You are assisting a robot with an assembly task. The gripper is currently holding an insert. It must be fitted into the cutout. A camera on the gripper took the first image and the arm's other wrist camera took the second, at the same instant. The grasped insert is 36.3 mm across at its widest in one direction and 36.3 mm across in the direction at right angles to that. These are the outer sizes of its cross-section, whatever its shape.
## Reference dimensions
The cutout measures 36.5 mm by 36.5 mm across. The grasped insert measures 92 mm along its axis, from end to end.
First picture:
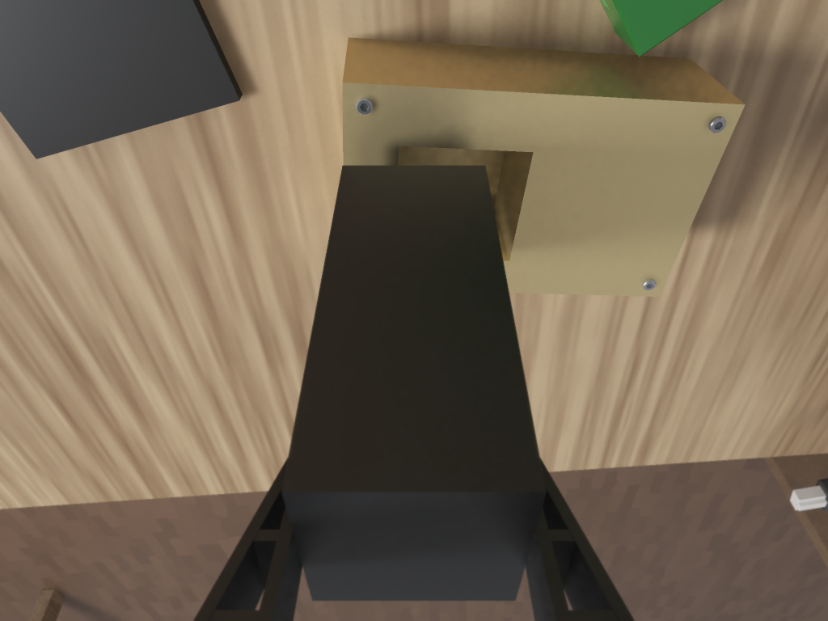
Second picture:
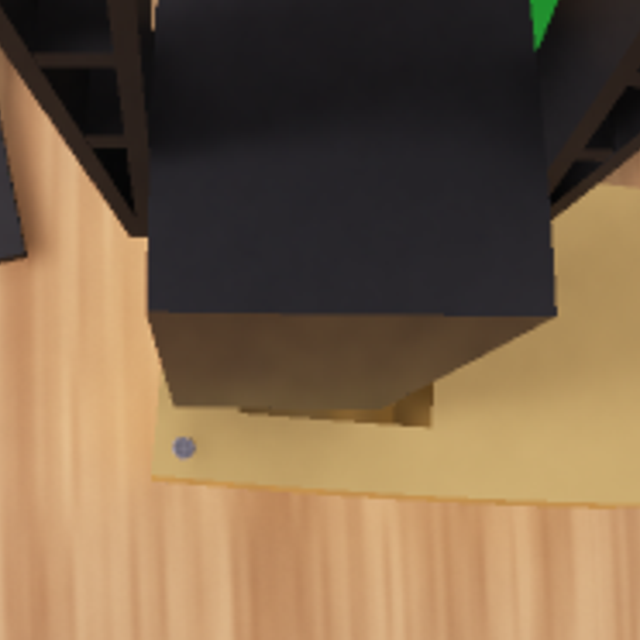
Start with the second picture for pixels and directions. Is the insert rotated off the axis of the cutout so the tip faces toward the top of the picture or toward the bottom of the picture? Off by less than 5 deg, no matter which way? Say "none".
none
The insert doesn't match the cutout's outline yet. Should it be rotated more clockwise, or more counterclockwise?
It should be rotated more clockwise.
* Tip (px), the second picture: (278, 306)
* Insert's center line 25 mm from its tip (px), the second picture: (290, 276)
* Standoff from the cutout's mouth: 10.3 mm
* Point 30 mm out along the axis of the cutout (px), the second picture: (375, 290)
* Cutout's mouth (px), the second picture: (342, 324)
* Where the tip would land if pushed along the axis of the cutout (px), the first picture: (412, 205)
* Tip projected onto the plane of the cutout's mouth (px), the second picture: (271, 317)
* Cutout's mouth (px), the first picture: (458, 207)
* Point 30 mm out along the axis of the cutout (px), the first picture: (470, 270)
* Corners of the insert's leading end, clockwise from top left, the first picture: (342, 165), (485, 165), (475, 277), (352, 277)
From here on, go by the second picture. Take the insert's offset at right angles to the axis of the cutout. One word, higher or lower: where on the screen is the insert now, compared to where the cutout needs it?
higher
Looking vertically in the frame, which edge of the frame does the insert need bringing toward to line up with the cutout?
The bottom edge
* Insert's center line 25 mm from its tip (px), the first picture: (414, 283)
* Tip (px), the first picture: (414, 225)
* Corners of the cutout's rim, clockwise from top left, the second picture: (253, 222), (438, 240), (431, 427), (238, 412)
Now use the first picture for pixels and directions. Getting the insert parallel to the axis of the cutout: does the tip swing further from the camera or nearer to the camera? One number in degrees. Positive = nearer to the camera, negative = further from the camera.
0
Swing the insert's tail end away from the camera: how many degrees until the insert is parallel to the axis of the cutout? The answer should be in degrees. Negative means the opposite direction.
0
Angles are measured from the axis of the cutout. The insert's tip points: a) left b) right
b
